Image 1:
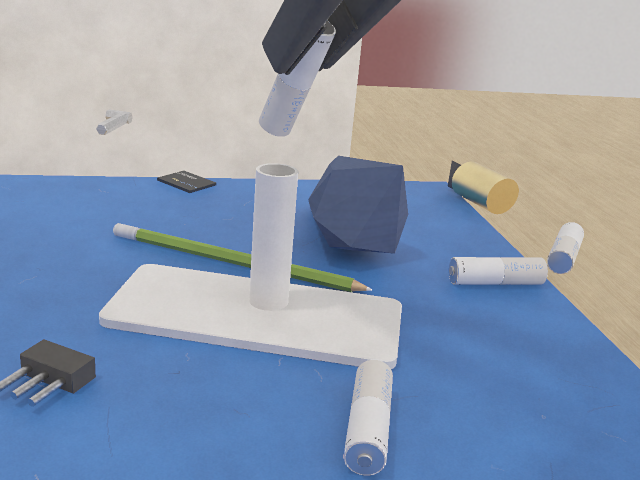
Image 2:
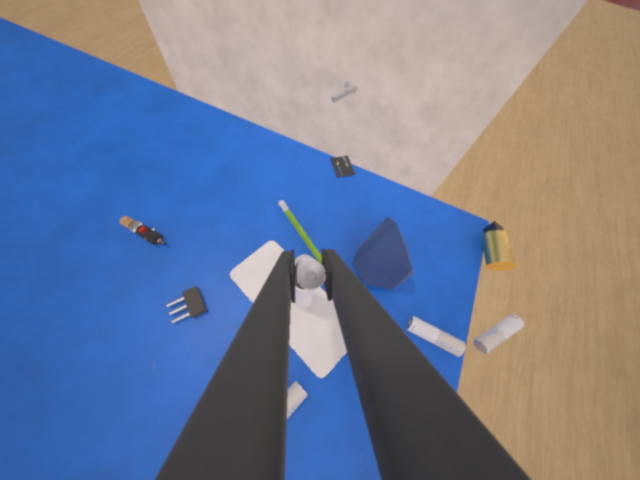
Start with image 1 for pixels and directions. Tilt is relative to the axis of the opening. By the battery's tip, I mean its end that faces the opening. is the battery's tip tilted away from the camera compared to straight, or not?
yes
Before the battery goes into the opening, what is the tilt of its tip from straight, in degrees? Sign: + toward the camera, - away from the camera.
-19.8°
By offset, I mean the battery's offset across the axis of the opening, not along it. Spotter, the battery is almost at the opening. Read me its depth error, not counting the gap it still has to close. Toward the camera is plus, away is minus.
-3.1 mm
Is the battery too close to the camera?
No.
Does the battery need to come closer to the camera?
Yes.
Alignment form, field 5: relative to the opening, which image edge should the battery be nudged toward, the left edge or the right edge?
Right edge
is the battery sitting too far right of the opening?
no
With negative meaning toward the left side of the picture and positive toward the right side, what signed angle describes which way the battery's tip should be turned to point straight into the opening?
+16.8°
